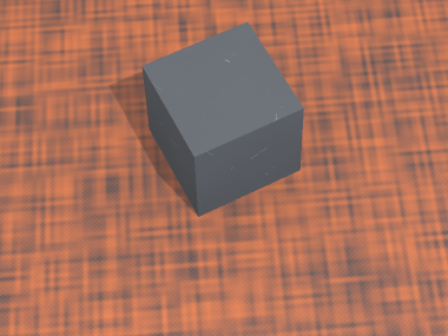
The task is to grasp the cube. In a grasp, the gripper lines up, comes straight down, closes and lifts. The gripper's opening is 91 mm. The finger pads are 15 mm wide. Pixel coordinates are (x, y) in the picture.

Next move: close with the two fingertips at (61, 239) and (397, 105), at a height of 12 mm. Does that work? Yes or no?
Yes
